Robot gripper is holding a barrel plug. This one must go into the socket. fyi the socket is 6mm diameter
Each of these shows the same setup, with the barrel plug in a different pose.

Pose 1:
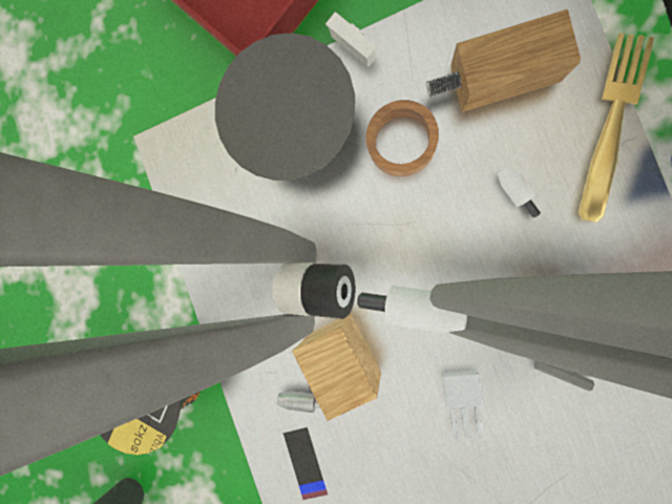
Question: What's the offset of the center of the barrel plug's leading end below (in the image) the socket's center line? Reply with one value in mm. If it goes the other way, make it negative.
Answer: 2
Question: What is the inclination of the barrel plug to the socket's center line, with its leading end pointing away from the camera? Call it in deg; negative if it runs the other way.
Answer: -5
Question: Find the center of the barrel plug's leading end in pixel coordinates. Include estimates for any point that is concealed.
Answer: [359, 299]

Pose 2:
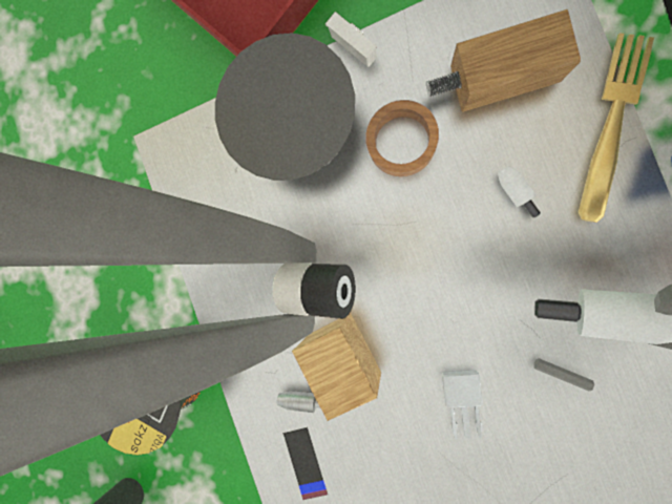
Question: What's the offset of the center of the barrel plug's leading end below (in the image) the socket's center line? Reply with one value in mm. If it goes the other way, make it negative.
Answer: 1
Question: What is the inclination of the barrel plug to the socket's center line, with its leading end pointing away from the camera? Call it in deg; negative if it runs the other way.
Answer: -4
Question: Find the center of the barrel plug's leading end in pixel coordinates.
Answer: [534, 308]

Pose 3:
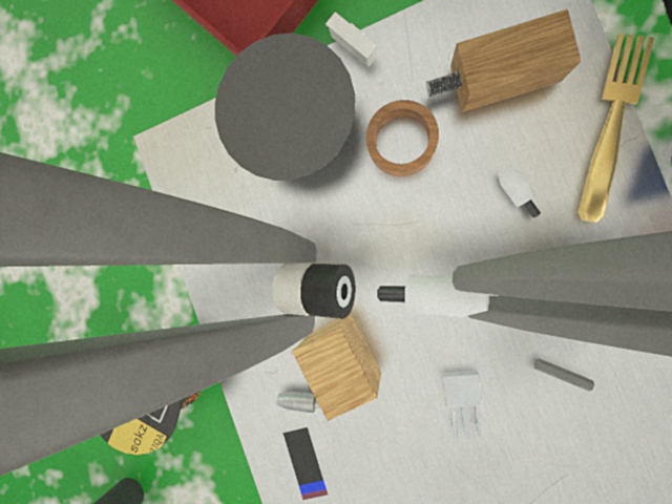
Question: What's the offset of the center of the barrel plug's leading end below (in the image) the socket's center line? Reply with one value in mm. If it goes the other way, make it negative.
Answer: 0
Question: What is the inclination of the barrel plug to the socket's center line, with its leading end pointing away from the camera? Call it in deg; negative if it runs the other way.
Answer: -1
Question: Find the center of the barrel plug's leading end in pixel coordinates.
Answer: [378, 293]

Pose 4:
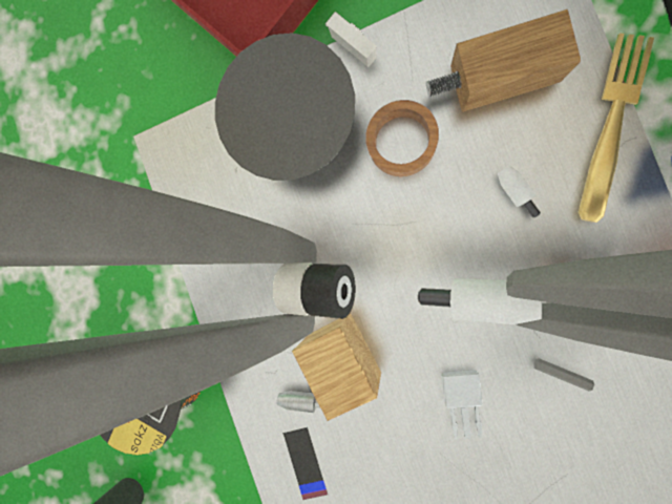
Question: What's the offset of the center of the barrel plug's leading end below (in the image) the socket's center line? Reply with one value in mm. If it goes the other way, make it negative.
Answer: 0
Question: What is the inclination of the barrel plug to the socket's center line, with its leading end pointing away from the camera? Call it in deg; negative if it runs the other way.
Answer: 0
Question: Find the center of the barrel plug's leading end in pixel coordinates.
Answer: [419, 296]

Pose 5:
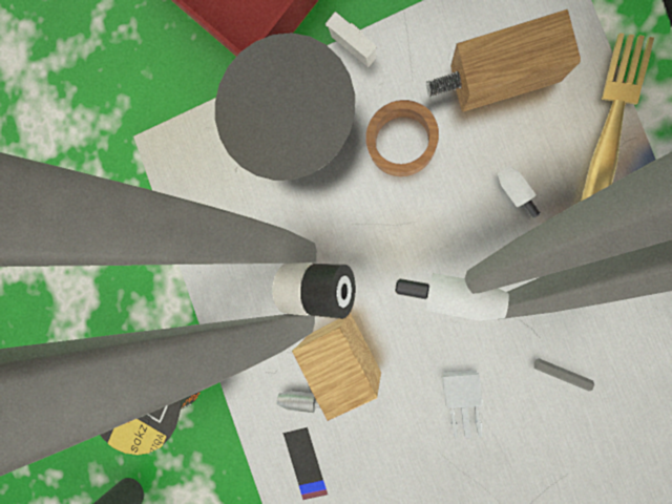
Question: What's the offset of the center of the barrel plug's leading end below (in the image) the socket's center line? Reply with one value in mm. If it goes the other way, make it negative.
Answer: -3
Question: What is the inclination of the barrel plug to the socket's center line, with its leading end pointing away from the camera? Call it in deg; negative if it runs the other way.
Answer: -13
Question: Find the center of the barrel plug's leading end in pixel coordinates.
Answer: [396, 285]

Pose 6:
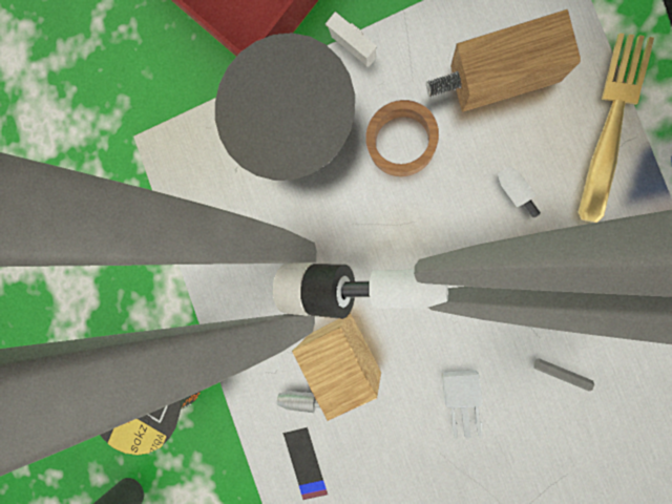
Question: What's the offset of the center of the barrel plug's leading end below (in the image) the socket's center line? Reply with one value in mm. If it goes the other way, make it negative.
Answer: -1
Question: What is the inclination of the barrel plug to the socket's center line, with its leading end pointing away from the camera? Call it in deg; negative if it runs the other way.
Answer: -7
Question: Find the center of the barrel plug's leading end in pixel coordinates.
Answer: [343, 289]
